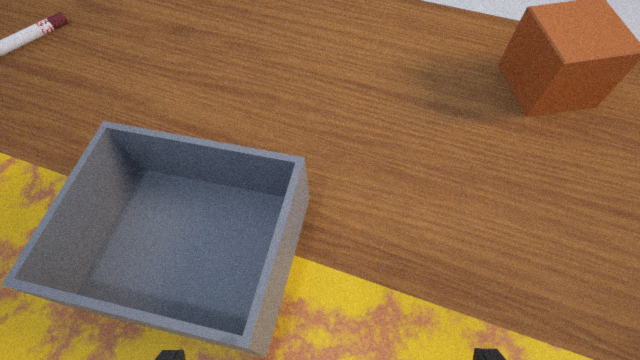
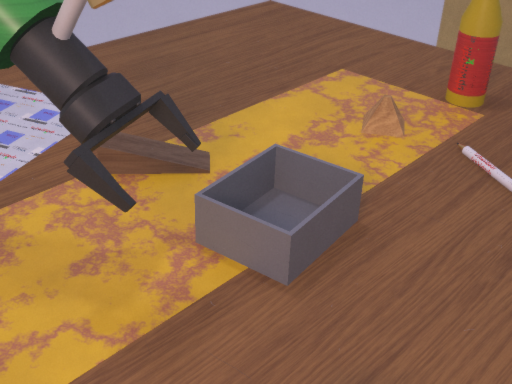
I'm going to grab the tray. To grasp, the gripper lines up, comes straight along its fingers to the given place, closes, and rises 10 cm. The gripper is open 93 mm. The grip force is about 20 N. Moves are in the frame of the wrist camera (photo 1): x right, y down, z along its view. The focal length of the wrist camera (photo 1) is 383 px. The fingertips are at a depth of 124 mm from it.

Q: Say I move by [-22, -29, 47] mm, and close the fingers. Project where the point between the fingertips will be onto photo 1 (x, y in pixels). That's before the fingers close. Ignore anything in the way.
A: [275, 243]

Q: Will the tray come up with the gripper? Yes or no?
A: No

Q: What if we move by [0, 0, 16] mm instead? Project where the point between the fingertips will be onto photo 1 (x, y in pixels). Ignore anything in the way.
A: [327, 337]

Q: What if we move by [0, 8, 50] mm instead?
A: [325, 325]

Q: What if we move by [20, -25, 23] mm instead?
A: [378, 266]

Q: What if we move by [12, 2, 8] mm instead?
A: [363, 352]
